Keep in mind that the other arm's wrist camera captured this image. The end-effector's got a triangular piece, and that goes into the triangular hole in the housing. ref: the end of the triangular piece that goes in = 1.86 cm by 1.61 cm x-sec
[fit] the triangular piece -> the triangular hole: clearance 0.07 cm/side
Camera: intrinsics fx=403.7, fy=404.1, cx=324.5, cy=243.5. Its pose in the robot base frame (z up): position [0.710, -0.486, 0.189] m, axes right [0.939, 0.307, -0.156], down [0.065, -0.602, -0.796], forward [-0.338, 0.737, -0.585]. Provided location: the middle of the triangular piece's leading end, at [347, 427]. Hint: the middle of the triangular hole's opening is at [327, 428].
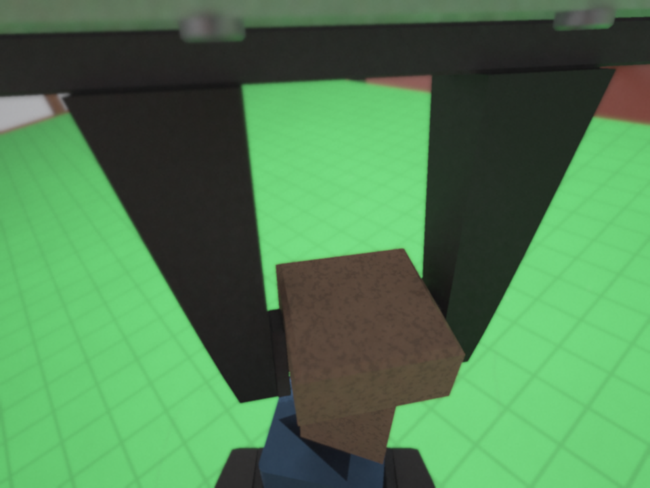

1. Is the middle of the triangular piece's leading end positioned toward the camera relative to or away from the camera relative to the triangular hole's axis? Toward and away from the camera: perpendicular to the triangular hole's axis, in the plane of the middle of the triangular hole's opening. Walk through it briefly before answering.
Tip at [347, 427], triangular hole at [327, 428]
Gap along the axis ≈ 3.9 mm
Pushed straight in, it lands at [346, 435]
Its miss has a component of 5.3 px toward the camera
Scale that way ≈ 4.22 px/mm
Offset = 5.3 / 4.22 = 1.3 mm
=> Toward
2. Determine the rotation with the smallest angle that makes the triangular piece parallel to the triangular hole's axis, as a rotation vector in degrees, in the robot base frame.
[1, -1, 0]
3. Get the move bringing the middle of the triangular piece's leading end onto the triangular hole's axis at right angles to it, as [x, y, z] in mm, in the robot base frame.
[-4.6, 0.1, 0.8]
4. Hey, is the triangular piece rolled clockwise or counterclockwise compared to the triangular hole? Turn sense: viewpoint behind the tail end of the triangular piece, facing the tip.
Counterclockwise
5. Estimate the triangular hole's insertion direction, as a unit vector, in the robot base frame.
[-0.16, 0.00, -0.99]
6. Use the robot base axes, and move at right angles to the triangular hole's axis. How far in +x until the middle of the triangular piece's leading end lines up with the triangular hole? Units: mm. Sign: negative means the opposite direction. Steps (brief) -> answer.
Move right ≈ -4.5 mm, along [0.96, 0.25, -0.16]
Move away from the camera ≈ 1.3 mm, along [-0.24, 0.97, 0.04]
x: -4.5 × 0.96 + 1.3 × -0.24 = -4.6 mm
=> -4.6
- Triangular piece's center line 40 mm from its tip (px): [359, 307]
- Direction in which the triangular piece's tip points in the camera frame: [-0.01, 0.78, 0.63]
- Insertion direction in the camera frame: [0.00, 0.77, 0.63]
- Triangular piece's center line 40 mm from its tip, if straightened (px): [355, 308]
